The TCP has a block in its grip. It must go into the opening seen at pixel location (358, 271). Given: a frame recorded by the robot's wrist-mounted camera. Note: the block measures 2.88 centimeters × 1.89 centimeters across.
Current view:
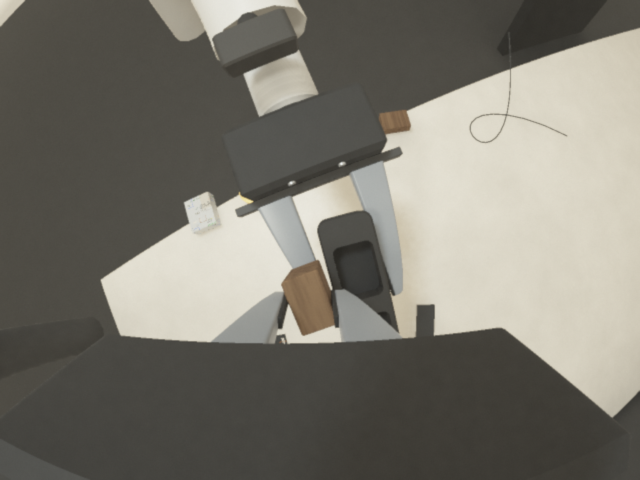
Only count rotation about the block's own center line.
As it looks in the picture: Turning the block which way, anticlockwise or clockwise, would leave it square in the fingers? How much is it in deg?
Clockwise, 19°
